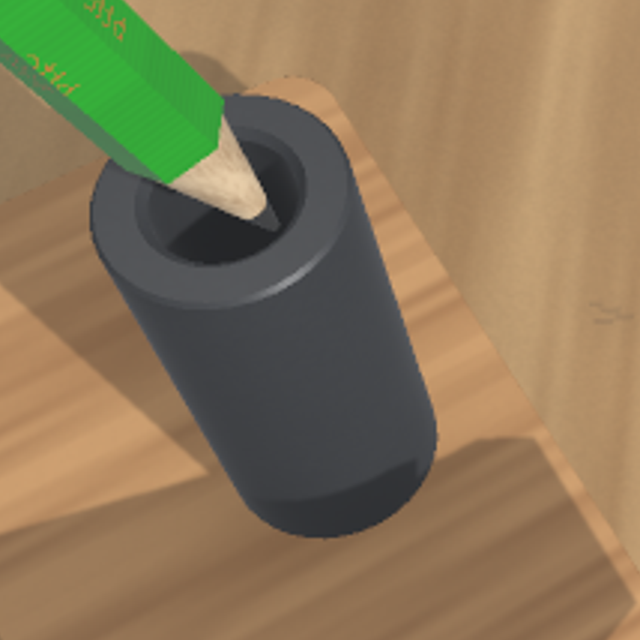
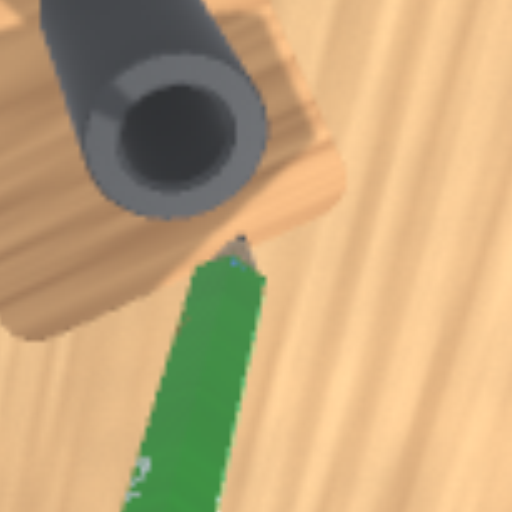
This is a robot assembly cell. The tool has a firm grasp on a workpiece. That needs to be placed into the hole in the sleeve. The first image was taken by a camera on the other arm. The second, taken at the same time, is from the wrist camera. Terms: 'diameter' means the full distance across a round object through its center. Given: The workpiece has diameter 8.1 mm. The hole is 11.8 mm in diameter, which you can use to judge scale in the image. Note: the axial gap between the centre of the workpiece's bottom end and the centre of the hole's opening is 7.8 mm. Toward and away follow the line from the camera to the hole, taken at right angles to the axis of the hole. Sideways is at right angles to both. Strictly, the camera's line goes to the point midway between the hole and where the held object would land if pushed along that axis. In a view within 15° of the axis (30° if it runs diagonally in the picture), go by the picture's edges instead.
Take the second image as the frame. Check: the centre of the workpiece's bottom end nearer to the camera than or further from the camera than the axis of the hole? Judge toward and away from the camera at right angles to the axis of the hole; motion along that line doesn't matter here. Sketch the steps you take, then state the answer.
The second image: leading end at [241, 236], hole at [175, 137]
The first image: leading end at [274, 226], hole at [221, 195]
Let g be the gap along the axis, d the offset away from the second image's camera, and s the offset to the right in the second image
s ≈ 1.8 mm
In the second image it looks 12.7 mm out along the axis: 0.43 g + 0.9 d - 0.01 s = 12.7
In the first image it looks -3.5 mm out along the axis: 0.6 g - 0.8 d + 0.06 s = -3.5
Solving: g = 7.8 mm, d = 10.4 mm
Answer: further

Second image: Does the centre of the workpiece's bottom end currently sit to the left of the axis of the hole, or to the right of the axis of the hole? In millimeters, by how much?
1.8 mm right

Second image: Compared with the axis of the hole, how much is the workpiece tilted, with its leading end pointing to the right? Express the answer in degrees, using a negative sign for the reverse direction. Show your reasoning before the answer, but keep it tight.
Leading end at [241, 236]
30 mm back along its center line: [206, 374]
If it were straight, that would be at [313, 383]
The difference has a component of 92.6 px to the left
At about 11.04 px/mm, that's 92.6 / 11.04 = 8.4 mm
Its rear end leans asin(8.4 / 30) = 16° that way, so its leading end points to the right
Answer: +16
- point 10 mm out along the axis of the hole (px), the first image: [187, 121]
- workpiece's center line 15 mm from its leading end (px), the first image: [154, 116]
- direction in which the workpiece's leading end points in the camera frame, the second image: [0.33, -0.39, 0.86]
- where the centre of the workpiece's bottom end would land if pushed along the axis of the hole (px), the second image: [226, 205]
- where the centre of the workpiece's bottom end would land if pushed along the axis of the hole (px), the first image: [297, 280]
